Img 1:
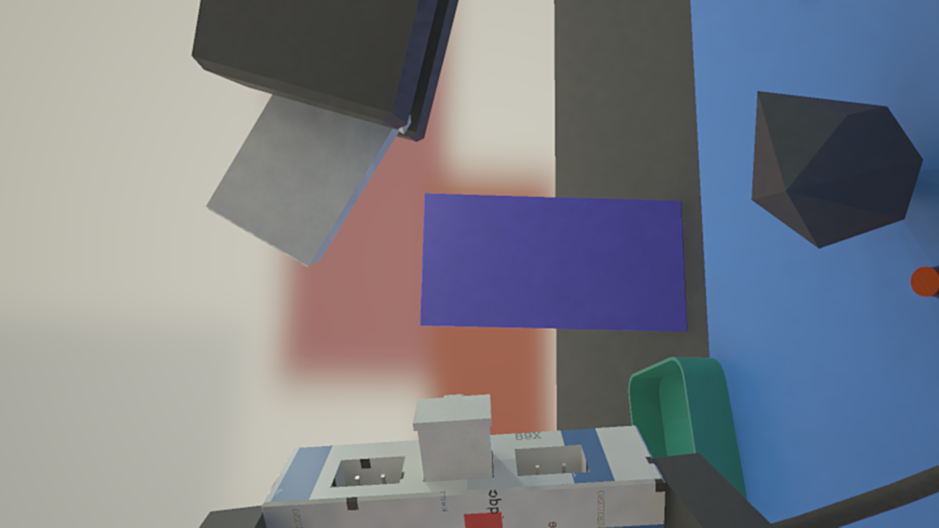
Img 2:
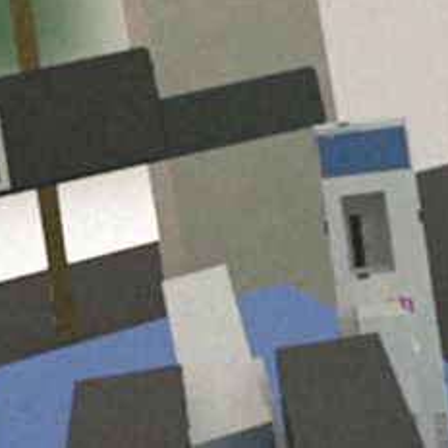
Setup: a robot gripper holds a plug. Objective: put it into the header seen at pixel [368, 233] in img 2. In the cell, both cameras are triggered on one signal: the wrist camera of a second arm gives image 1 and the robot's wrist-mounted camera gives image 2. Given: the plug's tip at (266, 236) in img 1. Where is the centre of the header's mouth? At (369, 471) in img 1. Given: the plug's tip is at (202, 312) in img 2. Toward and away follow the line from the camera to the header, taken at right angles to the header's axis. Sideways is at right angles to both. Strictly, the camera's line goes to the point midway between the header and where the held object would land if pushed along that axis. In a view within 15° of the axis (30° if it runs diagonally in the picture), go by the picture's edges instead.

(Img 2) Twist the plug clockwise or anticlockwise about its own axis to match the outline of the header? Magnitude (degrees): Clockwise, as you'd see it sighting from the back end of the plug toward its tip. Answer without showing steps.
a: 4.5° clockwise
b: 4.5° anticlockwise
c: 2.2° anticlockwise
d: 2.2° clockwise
a

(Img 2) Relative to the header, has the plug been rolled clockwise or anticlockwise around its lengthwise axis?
Anticlockwise

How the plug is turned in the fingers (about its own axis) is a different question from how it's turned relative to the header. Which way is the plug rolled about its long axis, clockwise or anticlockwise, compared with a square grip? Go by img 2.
Anticlockwise

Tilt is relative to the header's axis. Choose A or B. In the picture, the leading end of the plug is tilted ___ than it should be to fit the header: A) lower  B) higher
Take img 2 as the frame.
B

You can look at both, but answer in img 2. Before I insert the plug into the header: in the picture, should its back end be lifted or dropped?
Lifted

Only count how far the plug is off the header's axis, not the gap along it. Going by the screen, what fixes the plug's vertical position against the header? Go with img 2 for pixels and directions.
Bring it higher

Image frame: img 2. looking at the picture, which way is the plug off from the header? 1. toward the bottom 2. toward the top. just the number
1

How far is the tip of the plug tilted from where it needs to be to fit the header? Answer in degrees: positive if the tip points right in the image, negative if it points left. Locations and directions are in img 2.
-16.1°
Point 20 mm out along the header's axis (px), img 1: (355, 394)
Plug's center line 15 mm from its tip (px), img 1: (321, 145)
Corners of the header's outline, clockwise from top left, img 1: (340, 460), (405, 455), (399, 483), (329, 487)
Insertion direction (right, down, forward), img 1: [0.09, 0.95, 0.29]
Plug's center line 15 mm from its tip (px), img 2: (224, 406)
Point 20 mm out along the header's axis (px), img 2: (374, 247)
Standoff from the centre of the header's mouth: 0.0618 m
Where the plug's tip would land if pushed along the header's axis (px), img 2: (238, 249)
